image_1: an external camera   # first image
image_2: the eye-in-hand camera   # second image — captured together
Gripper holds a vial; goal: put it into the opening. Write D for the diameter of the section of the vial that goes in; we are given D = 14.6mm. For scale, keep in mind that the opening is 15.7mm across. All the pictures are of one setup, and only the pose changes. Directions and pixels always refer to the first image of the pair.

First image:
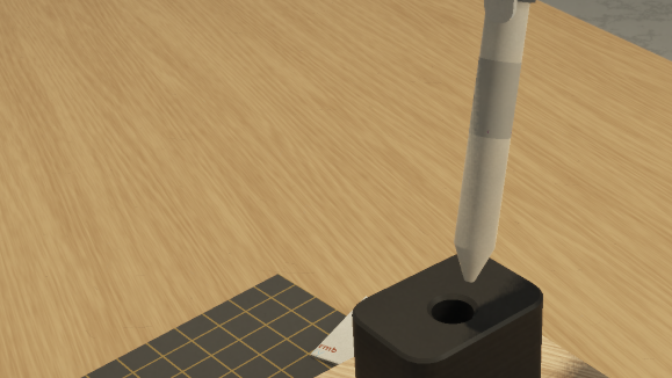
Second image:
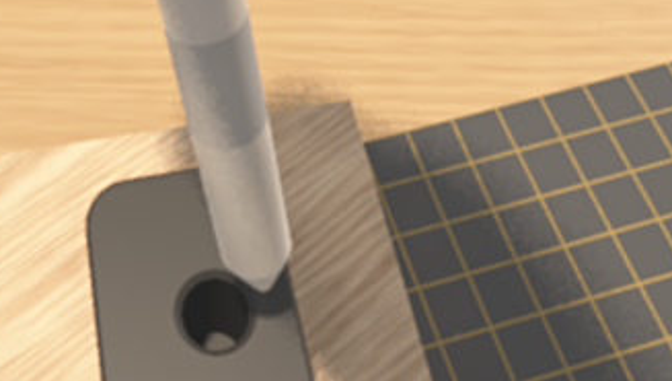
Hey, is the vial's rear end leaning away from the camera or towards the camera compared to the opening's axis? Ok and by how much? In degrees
16.2° away

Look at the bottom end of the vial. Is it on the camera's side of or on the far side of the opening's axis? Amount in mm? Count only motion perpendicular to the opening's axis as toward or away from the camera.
8.0 mm to the camera's side

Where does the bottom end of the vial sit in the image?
[469, 280]

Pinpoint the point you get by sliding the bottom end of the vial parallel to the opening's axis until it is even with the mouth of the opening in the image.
[469, 321]

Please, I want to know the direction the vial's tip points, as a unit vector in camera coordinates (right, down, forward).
[-0.12, 0.98, 0.13]

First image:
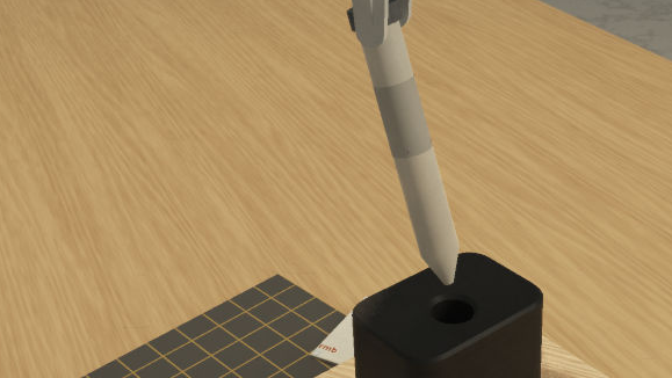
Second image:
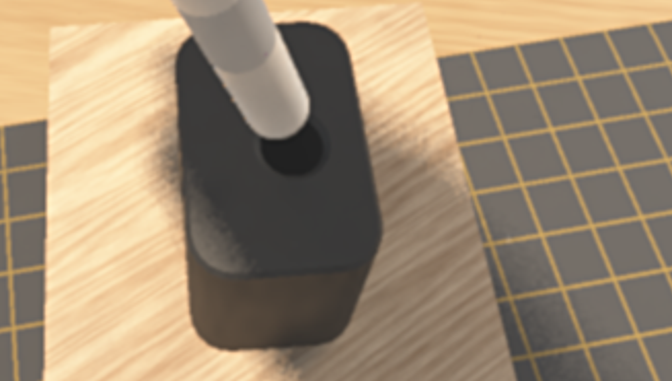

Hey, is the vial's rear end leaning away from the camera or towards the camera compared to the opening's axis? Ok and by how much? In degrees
7.6° away

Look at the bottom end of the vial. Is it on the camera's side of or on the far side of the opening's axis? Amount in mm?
1.4 mm to the far side

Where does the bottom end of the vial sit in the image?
[448, 282]

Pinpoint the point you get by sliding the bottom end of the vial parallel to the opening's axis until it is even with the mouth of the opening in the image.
[448, 305]

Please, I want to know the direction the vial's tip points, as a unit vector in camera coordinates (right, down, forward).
[0.26, 0.93, 0.25]

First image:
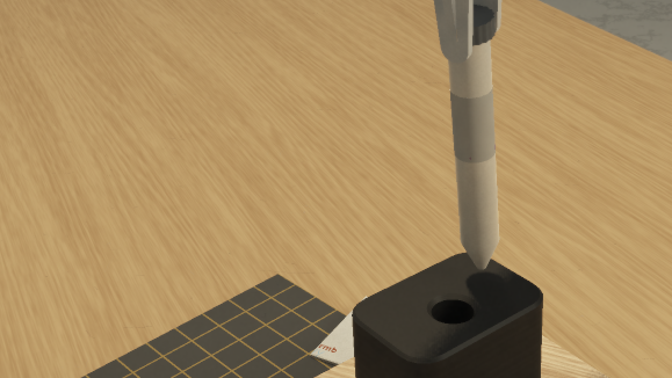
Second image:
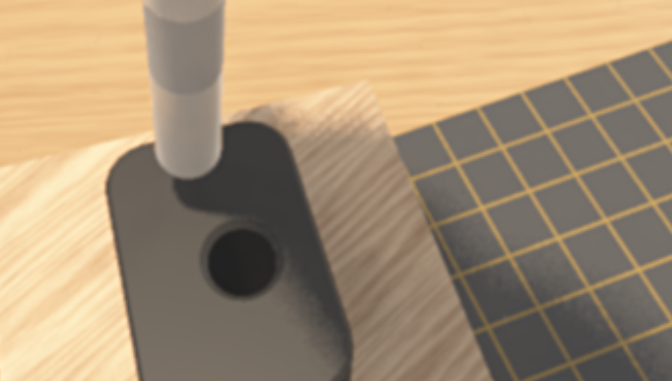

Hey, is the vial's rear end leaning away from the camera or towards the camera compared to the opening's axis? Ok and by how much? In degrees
6.5° towards

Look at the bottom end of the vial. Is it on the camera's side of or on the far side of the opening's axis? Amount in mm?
19.5 mm to the far side

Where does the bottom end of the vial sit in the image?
[481, 266]

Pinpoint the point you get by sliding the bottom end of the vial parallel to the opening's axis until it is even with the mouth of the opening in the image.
[481, 278]

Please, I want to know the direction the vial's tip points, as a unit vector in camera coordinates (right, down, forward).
[0.09, 0.87, 0.49]

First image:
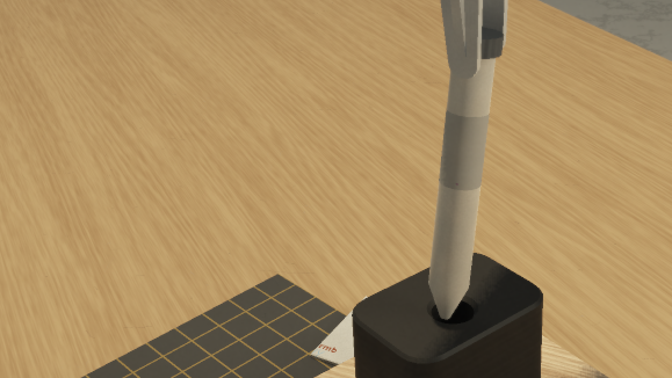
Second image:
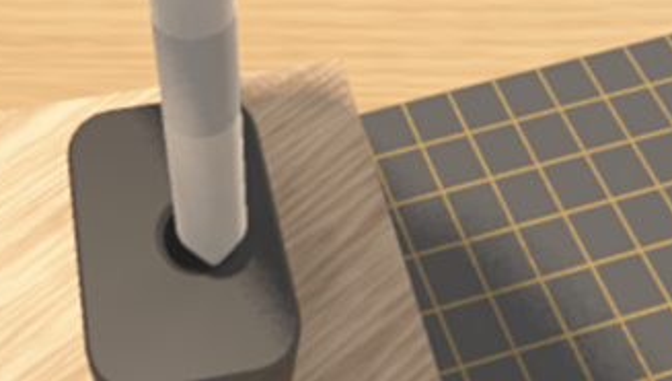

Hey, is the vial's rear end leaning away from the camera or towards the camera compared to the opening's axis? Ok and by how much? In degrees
6.5° away

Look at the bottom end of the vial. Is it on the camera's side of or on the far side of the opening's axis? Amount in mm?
6.0 mm to the camera's side

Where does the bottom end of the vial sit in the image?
[445, 316]

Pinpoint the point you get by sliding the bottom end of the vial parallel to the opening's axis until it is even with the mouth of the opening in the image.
[445, 318]

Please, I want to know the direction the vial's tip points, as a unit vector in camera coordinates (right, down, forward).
[-0.08, 0.95, 0.29]
